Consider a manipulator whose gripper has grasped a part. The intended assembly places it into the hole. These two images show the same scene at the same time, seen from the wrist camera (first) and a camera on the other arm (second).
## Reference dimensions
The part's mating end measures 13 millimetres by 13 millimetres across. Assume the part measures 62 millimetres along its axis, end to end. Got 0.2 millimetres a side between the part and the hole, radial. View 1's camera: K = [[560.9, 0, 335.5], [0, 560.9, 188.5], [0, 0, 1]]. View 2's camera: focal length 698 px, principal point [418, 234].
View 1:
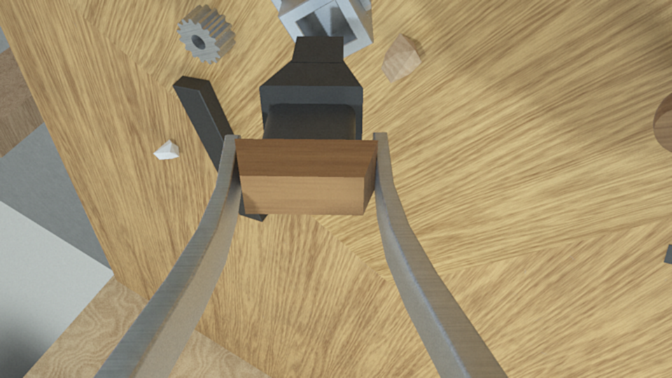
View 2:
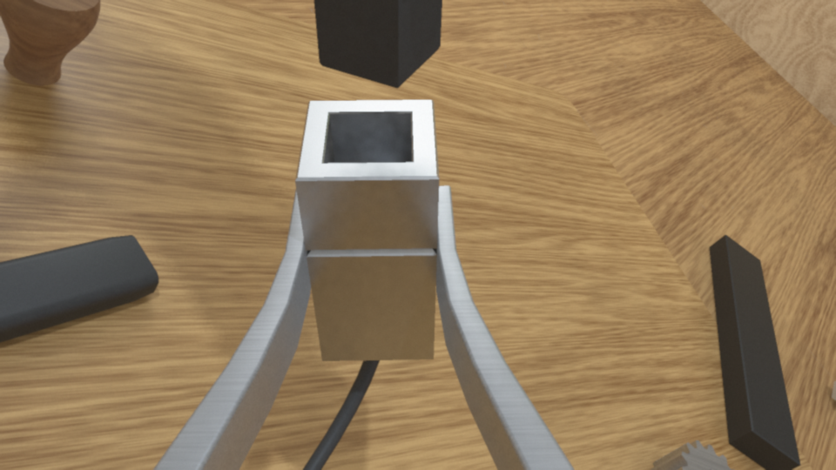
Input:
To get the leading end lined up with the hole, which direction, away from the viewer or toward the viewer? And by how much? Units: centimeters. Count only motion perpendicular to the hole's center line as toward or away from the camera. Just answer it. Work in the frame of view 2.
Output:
toward, 0.2 cm
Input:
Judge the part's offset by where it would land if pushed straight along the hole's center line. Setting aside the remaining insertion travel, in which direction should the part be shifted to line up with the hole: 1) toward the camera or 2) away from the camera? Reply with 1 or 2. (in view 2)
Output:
1
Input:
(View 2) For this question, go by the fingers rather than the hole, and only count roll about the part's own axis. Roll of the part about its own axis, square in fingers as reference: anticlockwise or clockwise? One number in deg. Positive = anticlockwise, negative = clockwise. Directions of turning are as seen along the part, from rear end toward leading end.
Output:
0
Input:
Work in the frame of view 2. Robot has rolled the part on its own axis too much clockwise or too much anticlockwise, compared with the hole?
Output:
clockwise
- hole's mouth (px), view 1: [326, 30]
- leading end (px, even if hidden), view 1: [320, 56]
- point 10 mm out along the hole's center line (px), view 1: [325, 44]
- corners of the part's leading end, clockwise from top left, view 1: [298, 36], [342, 36], [342, 76], [300, 76]
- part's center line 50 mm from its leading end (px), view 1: [307, 159]
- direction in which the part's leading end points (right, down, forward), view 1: [0.04, -0.63, 0.78]
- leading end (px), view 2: [381, 58]
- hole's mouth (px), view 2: [369, 135]
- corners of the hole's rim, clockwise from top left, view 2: [329, 112], [411, 111], [412, 161], [323, 162]
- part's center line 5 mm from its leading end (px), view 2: [380, 26]
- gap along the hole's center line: 1.3 cm
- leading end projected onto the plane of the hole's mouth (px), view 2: [383, 129]
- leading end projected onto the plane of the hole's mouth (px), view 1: [322, 38]
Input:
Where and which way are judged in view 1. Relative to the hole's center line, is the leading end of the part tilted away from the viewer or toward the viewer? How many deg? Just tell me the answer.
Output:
toward, 1°
